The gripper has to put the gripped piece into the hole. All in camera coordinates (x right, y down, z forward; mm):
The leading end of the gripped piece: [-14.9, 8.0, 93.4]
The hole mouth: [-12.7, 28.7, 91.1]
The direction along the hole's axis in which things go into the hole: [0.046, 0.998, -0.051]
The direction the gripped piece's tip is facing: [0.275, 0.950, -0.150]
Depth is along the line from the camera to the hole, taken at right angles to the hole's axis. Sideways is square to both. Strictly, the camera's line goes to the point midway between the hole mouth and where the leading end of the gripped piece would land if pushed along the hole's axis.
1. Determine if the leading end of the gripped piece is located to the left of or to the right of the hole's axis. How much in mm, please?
1 mm left

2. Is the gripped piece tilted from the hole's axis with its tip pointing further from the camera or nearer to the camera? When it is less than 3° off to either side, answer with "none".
nearer

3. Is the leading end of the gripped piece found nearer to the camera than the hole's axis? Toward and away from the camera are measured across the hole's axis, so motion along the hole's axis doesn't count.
no

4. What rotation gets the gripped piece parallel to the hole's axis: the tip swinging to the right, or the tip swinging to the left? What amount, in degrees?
12° left
